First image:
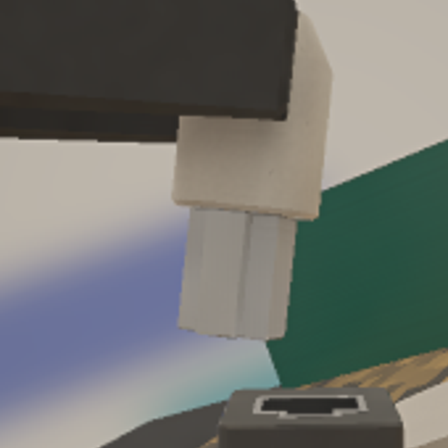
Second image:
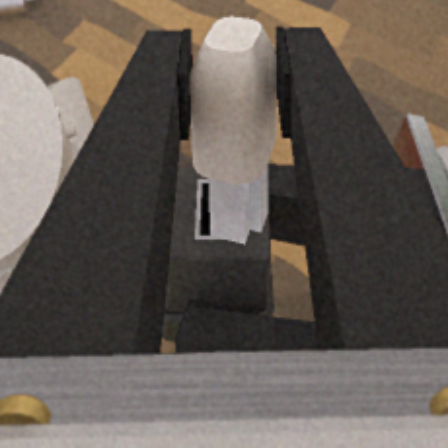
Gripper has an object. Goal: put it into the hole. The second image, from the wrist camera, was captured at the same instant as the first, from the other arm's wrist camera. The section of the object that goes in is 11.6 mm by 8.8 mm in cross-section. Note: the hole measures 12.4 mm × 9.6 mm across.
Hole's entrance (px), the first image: x=309, y=404
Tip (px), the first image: x=231, y=333
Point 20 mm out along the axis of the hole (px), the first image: x=306, y=248
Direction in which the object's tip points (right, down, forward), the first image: [-0.11, 0.99, 0.02]
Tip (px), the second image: x=236, y=216
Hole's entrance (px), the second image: x=218, y=208
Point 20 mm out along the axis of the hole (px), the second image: x=219, y=136
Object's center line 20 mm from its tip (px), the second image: x=235, y=127
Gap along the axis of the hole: 10 mm
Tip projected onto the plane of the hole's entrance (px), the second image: x=235, y=251
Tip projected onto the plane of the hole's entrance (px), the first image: x=233, y=412

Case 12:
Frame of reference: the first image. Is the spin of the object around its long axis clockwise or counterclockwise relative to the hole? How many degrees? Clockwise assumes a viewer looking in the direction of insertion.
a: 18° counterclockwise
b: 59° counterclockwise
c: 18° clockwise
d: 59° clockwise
c

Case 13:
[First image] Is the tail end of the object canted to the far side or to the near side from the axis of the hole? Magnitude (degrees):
2° to the far side

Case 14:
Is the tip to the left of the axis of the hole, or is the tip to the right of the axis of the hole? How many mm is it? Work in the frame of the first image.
10 mm left

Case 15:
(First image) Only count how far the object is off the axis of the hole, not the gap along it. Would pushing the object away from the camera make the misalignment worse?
No

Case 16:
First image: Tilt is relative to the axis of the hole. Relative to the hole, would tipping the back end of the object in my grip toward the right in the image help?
No

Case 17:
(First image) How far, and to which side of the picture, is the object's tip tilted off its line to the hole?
7° to the left

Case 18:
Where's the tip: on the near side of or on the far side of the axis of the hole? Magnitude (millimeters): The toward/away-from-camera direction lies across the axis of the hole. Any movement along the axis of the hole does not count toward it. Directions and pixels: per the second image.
9 mm to the near side

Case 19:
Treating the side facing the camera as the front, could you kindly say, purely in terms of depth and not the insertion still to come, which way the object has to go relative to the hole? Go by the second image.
Toward the back

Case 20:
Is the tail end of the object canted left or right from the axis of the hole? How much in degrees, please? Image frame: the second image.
3° left
